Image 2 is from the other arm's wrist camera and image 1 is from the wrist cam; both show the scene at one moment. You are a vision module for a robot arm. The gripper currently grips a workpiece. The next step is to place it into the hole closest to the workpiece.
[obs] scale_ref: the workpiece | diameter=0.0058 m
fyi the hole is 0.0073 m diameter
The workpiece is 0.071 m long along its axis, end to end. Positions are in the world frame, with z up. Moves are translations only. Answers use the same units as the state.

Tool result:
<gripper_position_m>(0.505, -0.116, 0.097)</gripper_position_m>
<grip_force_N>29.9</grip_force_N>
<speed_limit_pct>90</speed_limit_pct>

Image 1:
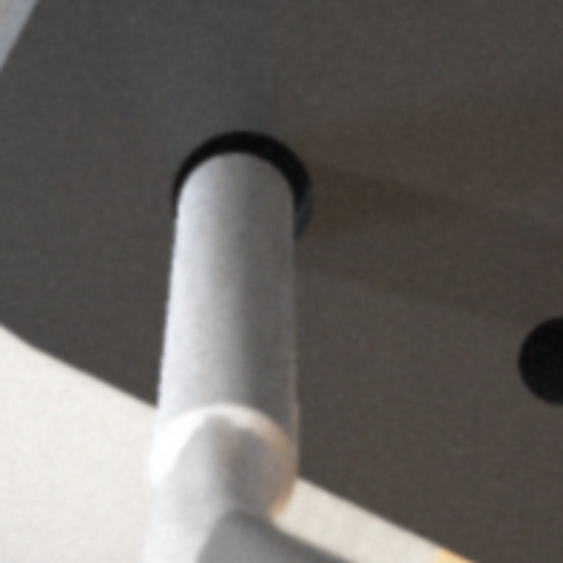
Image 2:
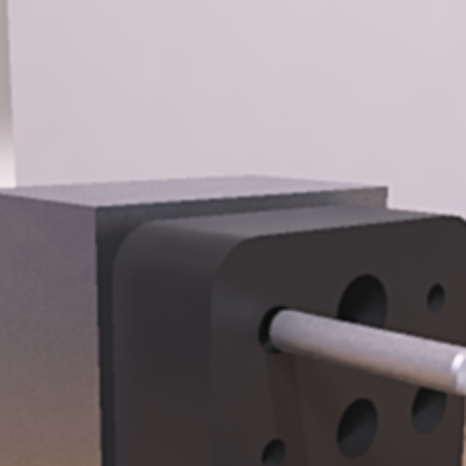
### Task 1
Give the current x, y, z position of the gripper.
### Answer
(0.505, -0.116, 0.097)
